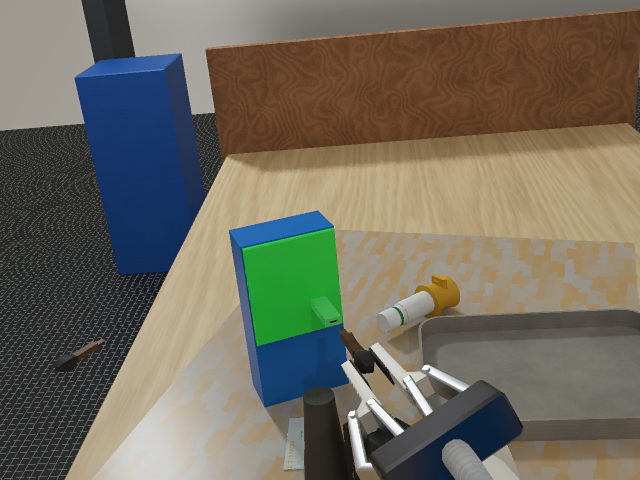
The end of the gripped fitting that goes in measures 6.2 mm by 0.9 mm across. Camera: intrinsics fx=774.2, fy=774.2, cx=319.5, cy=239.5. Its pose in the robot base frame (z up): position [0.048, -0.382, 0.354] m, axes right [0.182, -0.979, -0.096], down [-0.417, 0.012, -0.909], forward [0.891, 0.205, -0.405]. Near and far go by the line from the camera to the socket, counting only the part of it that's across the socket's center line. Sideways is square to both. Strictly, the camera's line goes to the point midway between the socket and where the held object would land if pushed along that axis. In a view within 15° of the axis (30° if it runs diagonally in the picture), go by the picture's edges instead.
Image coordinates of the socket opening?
(333,321)

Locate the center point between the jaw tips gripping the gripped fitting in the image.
(363,361)

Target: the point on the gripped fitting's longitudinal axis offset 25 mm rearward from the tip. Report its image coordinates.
(352,345)

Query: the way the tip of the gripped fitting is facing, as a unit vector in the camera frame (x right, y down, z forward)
[-0.32, -0.38, 0.87]

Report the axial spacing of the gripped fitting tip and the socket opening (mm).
12

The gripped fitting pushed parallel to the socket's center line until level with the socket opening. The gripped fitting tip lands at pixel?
(335,322)

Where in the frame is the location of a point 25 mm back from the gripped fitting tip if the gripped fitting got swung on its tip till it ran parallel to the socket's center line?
(353,344)

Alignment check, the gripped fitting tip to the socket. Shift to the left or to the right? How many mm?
1 mm left

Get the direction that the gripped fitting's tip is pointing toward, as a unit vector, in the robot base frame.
[0.87, 0.48, 0.03]

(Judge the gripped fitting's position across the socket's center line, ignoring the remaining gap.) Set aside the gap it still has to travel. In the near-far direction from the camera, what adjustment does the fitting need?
Move it nearer the camera.

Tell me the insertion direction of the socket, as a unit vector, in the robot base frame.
[0.86, 0.50, 0.00]

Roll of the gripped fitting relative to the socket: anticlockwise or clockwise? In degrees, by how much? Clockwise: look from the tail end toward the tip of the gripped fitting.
Unclear from this view: somewhere between 33° clockwise and 4° anticlockwise. A closer look or another angle would help.

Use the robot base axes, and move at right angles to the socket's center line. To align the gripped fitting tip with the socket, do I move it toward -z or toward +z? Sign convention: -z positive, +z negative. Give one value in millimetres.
-2
